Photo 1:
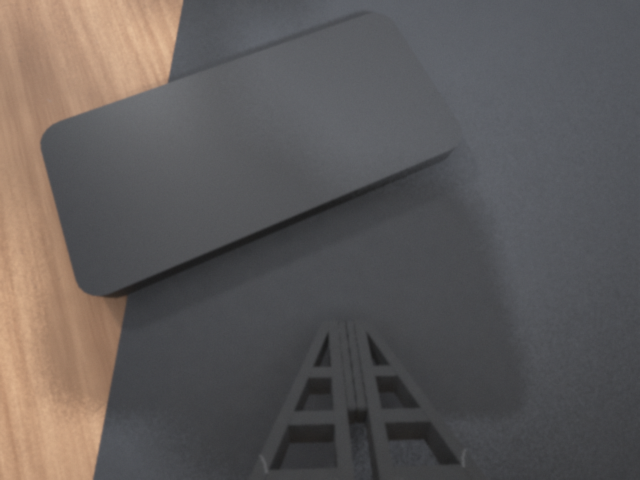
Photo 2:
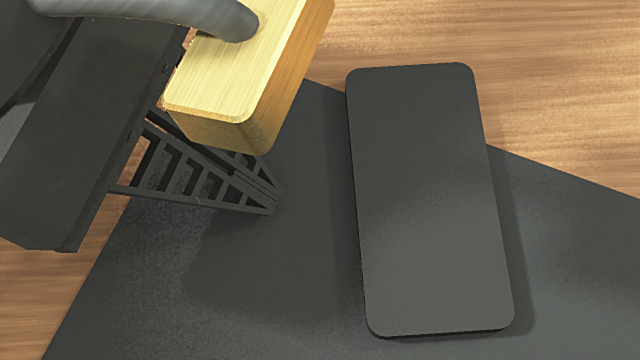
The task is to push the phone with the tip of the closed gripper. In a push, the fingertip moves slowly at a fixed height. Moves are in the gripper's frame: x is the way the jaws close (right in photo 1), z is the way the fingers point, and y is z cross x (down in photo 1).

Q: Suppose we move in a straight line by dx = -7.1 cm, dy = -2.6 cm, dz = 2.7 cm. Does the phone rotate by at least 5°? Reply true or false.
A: true

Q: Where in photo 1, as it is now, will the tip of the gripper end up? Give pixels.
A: [134, 218]

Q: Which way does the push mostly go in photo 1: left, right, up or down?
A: left

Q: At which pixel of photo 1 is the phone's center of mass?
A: [257, 141]

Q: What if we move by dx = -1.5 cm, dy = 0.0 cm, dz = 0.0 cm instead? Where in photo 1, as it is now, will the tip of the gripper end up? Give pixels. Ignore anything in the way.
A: [299, 328]

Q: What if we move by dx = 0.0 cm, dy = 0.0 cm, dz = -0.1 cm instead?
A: [345, 330]
